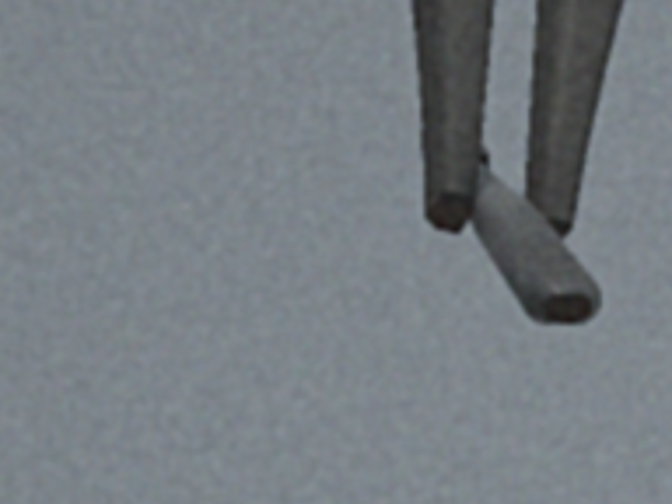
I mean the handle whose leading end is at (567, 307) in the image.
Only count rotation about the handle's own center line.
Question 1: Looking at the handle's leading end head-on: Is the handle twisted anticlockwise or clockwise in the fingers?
anticlockwise

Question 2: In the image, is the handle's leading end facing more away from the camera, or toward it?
toward

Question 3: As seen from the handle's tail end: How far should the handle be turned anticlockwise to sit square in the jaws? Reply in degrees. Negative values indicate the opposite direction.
14

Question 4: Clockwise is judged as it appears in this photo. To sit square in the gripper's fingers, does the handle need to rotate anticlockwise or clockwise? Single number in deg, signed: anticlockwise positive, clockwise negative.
-14

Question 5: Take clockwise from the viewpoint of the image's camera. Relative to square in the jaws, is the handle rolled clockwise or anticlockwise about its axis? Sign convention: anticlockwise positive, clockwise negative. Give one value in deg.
14
